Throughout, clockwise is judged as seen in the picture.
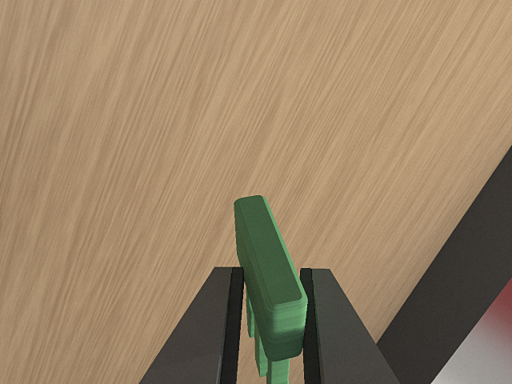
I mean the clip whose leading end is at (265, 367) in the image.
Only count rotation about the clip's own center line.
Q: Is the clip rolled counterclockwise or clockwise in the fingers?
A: Counterclockwise
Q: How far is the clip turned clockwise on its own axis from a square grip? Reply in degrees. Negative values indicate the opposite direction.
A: -16
